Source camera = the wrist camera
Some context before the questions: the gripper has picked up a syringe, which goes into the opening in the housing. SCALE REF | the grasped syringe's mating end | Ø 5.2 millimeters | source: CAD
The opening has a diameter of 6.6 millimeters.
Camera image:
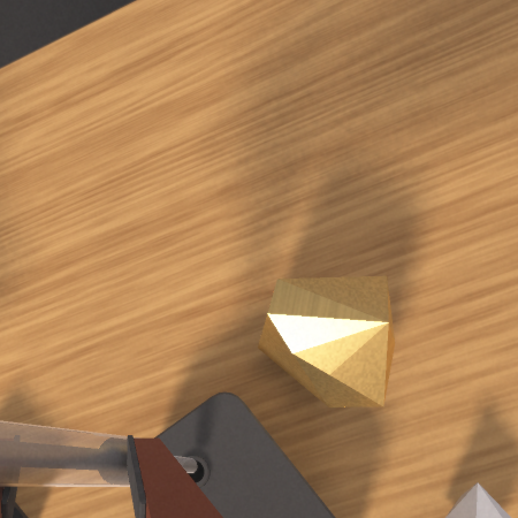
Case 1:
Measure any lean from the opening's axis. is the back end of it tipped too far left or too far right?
left
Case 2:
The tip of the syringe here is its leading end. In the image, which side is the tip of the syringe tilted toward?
Right
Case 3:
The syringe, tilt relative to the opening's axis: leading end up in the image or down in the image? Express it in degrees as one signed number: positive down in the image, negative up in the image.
-1.8
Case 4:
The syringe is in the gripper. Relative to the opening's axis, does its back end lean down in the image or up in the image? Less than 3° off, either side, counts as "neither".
neither
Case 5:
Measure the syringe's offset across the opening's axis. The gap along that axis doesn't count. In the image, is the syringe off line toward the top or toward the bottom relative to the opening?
Toward the top
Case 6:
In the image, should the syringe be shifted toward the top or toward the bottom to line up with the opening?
Toward the bottom
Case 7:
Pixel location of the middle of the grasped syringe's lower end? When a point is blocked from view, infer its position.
(190, 465)
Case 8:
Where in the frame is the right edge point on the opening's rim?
(204, 470)
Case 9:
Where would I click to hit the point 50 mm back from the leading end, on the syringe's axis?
(83, 458)
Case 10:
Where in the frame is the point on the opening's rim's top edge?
(192, 459)
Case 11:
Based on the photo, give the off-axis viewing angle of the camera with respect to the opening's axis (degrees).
9.1°
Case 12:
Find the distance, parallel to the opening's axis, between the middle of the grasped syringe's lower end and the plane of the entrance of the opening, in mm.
Unclear when looking along the axis: roughly 0 to 15 mm. A look from the side would settle it.
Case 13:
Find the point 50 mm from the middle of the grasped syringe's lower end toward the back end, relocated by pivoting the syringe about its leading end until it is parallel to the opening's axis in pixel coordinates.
(154, 446)
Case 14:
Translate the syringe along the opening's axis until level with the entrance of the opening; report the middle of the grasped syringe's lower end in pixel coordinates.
(192, 466)
